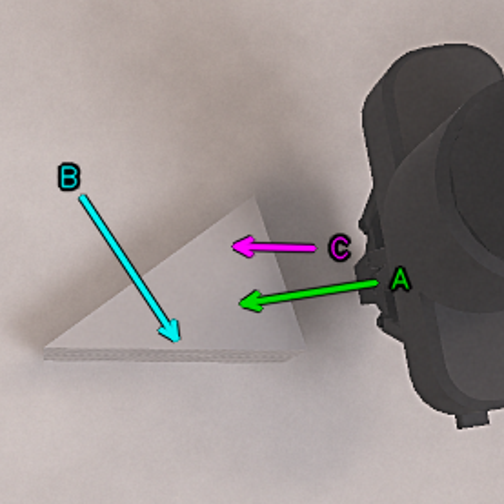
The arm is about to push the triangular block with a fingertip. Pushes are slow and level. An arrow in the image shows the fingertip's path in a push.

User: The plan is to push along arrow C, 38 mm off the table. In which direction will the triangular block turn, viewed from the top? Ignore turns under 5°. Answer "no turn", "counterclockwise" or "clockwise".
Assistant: counterclockwise

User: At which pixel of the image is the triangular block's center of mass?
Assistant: (194, 306)

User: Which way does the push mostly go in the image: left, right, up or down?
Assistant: left
